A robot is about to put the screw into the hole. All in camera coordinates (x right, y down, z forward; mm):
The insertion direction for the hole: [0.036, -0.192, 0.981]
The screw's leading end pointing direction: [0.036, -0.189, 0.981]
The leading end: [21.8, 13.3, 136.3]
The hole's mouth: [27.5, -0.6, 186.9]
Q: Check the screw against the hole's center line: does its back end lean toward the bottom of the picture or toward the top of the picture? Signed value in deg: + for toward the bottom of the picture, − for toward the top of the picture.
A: 0
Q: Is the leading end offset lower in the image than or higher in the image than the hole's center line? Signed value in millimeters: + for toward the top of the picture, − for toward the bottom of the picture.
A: -3.8
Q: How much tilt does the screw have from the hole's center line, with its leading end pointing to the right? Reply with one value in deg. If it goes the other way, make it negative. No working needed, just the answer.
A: 0
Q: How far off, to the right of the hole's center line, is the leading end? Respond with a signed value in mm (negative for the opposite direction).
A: -3.8
